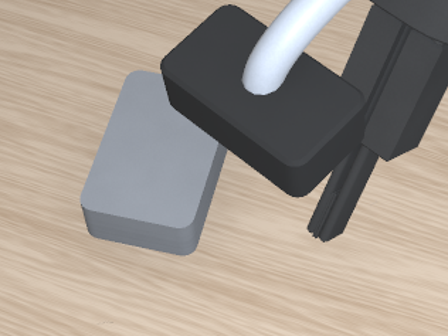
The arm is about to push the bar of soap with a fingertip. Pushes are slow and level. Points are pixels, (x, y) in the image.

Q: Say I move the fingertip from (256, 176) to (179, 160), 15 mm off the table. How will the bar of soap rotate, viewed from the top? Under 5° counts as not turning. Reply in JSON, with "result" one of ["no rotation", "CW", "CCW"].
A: {"result": "no rotation"}
